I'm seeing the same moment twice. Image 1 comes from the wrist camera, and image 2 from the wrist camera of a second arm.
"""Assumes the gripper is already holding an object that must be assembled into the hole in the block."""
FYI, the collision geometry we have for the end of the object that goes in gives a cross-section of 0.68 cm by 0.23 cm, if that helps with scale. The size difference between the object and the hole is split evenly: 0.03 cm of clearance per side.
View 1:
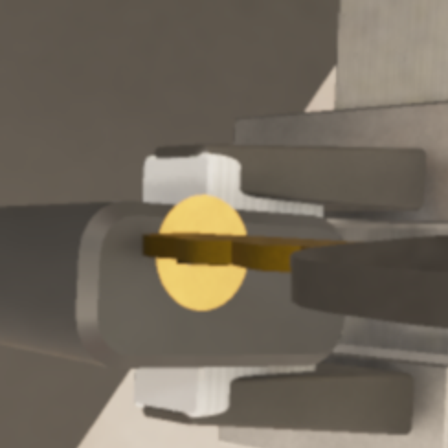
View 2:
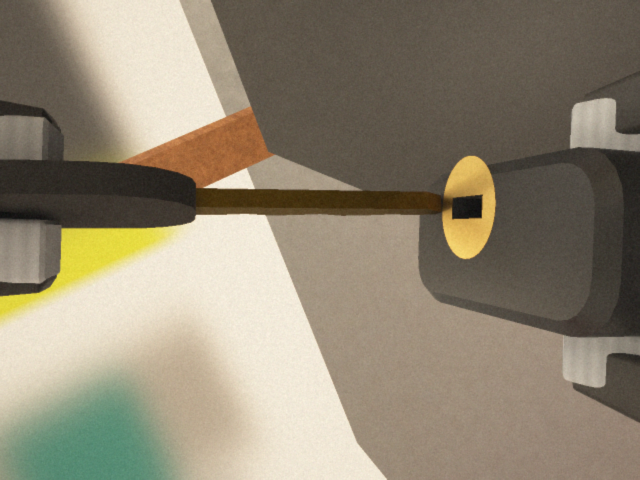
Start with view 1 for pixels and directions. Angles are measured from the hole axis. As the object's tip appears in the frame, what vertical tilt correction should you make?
Tip tilted down
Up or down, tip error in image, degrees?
Up 2°
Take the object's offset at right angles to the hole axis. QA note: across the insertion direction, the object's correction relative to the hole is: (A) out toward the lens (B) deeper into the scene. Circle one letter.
B
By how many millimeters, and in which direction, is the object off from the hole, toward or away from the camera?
7.3 mm toward the camera
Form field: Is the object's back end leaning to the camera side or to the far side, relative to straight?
The back end leans 3° to the camera side.
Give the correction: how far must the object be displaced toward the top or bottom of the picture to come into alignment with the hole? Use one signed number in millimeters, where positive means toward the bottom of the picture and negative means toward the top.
+0.8 mm
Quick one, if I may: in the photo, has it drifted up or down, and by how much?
Up, 0.8 mm
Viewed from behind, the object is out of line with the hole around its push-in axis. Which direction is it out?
Counterclockwise
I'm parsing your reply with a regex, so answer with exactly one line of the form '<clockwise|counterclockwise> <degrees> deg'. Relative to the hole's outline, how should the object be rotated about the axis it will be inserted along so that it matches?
clockwise 7 deg
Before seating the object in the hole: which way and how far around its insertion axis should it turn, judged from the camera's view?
clockwise 7°
